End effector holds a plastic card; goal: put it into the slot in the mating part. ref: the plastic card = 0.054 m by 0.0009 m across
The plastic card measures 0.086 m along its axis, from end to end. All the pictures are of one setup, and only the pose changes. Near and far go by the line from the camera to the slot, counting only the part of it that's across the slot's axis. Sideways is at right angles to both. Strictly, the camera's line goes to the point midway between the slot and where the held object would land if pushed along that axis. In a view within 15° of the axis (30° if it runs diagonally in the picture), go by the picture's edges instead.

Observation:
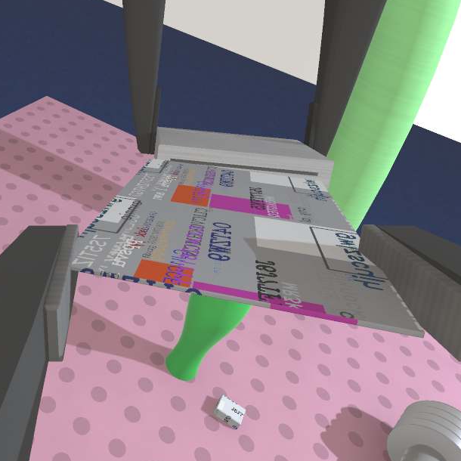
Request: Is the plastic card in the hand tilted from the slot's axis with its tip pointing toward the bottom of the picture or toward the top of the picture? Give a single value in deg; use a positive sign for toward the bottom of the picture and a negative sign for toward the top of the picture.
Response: 1

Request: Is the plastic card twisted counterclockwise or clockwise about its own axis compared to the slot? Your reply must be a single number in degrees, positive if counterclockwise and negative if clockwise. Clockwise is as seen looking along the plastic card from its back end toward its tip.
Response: 0

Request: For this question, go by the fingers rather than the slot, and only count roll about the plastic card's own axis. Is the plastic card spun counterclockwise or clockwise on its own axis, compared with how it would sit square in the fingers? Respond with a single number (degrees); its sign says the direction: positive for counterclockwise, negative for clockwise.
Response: -5

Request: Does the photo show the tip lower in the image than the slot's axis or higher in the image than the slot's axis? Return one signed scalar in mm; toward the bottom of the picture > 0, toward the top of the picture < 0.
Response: -4.1

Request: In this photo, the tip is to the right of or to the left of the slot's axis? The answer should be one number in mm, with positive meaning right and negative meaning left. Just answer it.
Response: -8.3

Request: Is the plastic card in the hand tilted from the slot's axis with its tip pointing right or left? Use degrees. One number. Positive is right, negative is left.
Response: 11
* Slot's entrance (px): (243,167)
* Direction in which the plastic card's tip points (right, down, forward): [0.25, -0.26, 0.93]

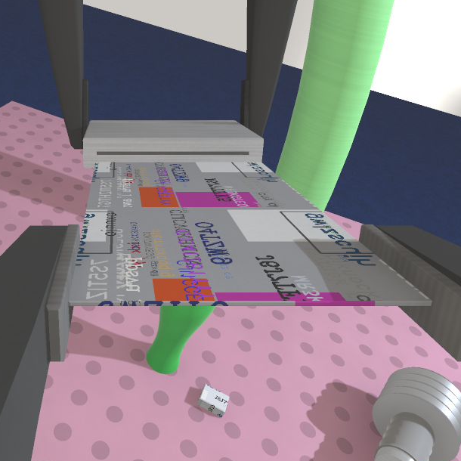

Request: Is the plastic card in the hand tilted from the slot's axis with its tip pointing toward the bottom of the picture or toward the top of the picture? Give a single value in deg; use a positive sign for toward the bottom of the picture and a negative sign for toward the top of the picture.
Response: 0

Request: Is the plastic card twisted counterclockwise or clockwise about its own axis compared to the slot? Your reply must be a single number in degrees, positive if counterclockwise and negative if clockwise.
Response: 0

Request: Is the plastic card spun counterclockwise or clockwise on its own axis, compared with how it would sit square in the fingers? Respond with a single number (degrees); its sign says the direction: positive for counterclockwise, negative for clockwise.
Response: 0

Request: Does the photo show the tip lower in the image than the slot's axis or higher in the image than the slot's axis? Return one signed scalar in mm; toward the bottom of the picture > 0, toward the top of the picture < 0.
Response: 0.0

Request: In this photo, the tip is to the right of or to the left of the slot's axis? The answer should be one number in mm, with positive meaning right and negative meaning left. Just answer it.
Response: 0.0

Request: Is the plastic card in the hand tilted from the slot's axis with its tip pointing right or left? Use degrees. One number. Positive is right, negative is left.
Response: 0
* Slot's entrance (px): (172,153)
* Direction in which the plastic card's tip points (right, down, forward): [0.00, -0.30, 0.95]

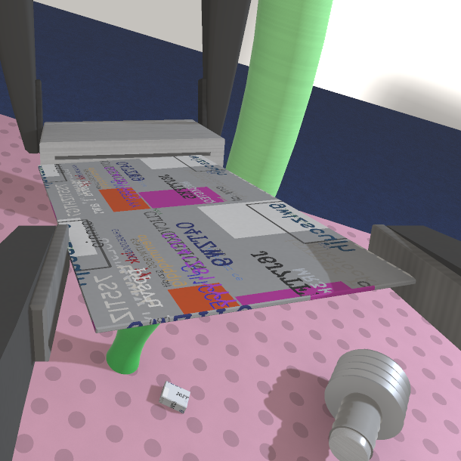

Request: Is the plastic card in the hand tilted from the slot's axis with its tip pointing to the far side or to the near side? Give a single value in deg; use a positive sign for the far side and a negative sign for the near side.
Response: -4

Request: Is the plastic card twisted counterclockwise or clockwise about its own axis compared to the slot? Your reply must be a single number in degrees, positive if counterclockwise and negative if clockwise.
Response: 0

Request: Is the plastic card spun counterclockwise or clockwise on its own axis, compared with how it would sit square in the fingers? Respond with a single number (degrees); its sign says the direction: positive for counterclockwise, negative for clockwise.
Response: 0

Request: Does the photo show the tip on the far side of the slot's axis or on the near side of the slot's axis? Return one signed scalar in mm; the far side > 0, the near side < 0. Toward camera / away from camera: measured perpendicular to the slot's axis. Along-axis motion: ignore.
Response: -3.5

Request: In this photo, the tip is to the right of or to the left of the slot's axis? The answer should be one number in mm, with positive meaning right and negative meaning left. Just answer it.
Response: -4.1

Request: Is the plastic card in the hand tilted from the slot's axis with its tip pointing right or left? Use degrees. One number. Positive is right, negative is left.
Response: -7
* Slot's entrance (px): (134,155)
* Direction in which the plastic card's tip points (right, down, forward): [-0.25, -0.31, 0.92]

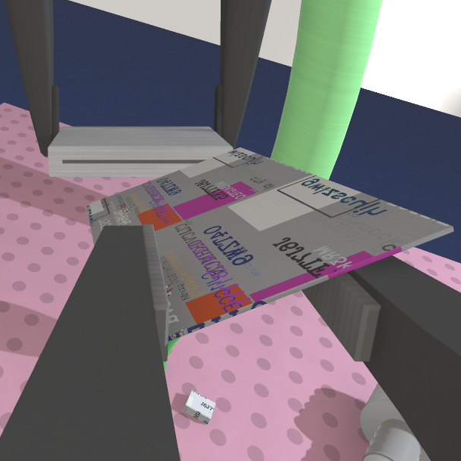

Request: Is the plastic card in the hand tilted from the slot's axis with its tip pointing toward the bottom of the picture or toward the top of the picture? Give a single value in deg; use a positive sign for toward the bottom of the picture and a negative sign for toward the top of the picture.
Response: 4

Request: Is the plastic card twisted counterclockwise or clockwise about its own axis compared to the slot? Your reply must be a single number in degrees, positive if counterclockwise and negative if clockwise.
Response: 19

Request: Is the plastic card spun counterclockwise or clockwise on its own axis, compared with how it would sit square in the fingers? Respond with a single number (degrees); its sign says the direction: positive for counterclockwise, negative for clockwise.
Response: 20

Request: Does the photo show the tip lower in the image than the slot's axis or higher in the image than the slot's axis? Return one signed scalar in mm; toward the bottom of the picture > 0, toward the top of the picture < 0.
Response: 2.5

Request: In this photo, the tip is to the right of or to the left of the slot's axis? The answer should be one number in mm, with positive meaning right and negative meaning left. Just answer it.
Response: 7.4

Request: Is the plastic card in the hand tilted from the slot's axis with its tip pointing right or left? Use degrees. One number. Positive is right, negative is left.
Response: -7
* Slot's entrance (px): (140,161)
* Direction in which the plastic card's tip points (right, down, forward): [-0.11, -0.23, 0.97]

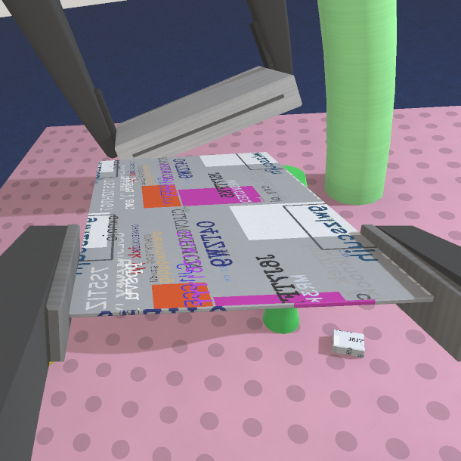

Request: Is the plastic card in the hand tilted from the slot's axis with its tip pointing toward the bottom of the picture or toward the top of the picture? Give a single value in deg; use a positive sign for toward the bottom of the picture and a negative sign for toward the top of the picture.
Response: 0

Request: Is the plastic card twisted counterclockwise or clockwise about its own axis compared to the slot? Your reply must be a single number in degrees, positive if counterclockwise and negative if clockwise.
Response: -19

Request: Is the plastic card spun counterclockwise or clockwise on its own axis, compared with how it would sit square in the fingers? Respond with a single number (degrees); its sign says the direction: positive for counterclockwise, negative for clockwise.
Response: 4

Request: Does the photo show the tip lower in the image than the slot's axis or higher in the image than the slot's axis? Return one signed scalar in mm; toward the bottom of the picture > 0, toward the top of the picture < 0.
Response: 8.1

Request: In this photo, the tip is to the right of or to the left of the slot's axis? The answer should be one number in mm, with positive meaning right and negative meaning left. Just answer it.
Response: -9.3

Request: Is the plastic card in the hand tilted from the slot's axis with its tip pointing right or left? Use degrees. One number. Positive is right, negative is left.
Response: 0
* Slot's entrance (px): (206,126)
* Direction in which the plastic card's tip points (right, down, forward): [0.02, -0.33, 0.95]

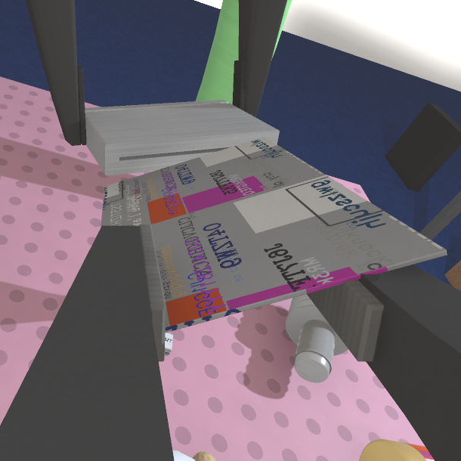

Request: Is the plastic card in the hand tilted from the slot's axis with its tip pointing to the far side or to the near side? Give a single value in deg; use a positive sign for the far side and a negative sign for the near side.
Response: 19

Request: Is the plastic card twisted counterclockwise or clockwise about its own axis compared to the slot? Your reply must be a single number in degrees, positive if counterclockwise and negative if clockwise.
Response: 18

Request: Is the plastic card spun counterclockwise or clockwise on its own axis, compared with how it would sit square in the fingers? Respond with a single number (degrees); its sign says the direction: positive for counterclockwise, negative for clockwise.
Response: 18

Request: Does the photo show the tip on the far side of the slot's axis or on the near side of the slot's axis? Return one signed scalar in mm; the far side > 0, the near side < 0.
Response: -4.8

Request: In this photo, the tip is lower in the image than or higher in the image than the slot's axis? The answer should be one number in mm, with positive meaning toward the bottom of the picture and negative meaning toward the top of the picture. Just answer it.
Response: 5.4
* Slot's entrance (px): (195,152)
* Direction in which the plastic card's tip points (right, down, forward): [0.00, -0.30, 0.95]

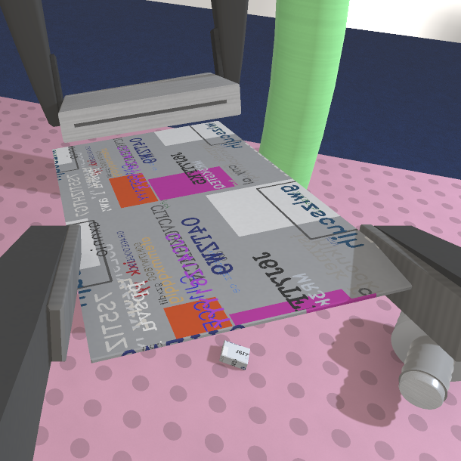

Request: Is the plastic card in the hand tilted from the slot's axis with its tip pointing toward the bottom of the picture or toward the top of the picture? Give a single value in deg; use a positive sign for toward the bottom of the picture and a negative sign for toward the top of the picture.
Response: -6

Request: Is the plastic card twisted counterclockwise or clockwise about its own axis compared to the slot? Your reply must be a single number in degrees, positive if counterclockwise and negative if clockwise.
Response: -2

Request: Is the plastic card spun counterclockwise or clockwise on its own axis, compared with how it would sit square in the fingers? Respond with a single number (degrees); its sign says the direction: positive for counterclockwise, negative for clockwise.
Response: 6

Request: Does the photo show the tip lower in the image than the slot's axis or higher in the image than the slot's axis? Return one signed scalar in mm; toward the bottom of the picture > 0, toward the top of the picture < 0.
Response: 3.6

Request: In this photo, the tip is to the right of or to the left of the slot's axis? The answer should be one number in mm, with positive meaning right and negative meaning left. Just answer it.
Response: -6.4

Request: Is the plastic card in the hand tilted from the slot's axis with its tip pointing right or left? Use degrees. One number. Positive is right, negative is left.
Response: -8
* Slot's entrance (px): (150,113)
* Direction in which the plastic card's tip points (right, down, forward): [-0.19, -0.43, 0.88]

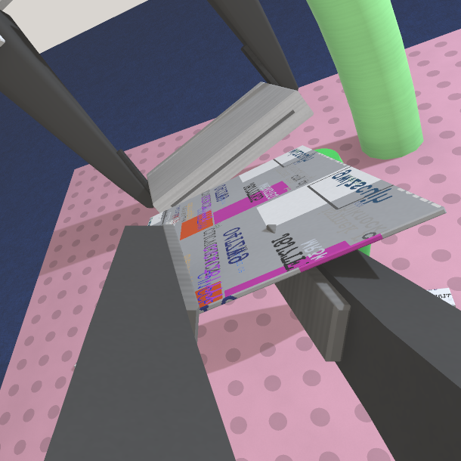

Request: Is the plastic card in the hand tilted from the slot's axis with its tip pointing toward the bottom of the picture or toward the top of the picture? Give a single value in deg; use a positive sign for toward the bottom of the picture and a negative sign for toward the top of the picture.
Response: 6

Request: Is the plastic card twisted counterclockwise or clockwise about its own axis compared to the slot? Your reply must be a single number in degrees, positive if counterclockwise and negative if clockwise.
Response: -12

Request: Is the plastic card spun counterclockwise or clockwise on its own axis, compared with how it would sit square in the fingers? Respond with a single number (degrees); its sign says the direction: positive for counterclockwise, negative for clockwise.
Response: 28

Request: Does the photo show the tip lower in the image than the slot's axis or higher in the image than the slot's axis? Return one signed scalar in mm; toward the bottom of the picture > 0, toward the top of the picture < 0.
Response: 4.0

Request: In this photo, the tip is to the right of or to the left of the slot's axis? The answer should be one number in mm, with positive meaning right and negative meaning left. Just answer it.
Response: -5.8

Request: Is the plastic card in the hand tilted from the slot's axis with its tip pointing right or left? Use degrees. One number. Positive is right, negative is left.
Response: 10
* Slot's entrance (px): (230,160)
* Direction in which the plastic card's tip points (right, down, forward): [0.17, -0.19, 0.97]
